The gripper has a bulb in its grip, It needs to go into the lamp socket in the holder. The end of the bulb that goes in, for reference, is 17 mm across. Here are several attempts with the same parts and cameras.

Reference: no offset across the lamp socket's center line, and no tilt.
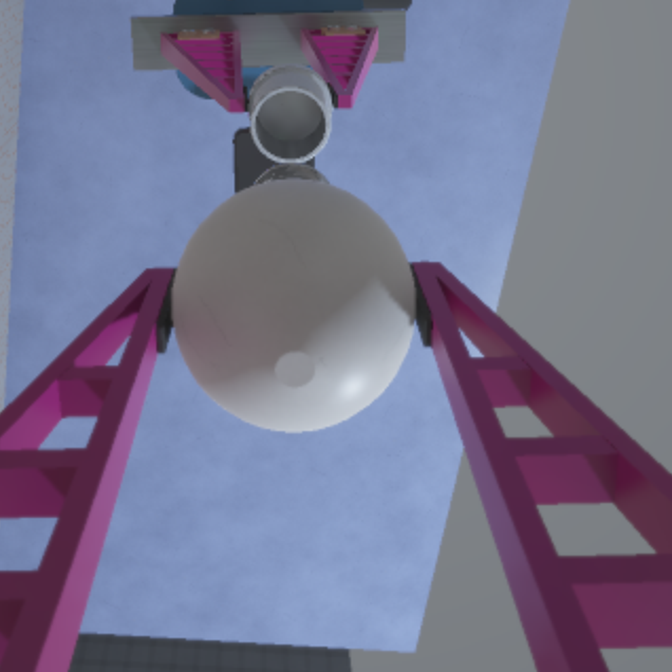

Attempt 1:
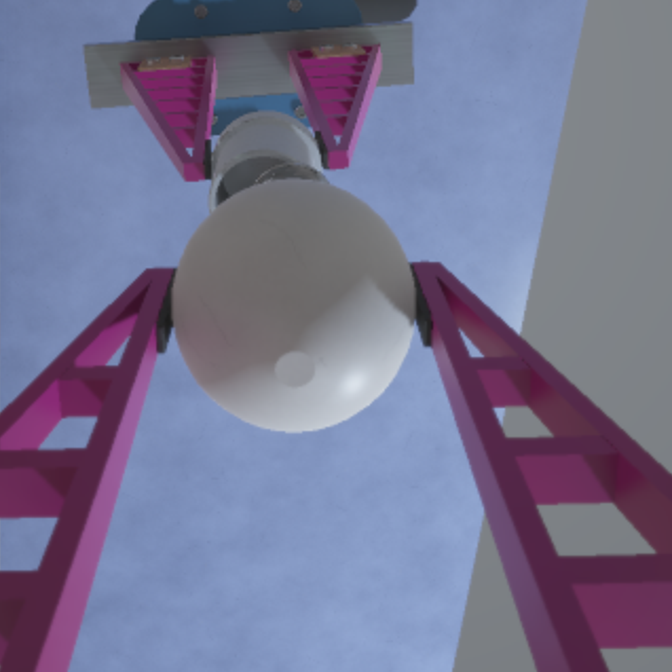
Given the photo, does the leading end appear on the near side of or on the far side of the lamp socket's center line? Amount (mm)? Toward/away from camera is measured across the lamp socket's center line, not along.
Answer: 0.5 mm to the near side

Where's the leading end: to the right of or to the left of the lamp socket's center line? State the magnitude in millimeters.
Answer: 5.4 mm right

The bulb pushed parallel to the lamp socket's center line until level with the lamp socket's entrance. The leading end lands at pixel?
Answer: (291, 201)
